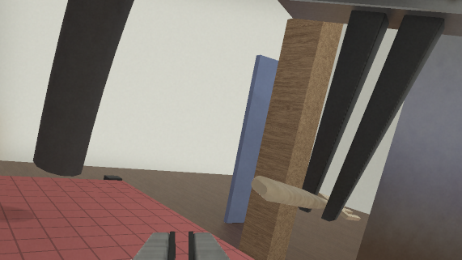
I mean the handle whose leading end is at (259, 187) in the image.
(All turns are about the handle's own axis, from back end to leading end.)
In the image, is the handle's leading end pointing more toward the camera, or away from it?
Toward
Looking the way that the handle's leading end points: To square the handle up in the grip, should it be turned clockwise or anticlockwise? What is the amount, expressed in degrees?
Clockwise, 18°
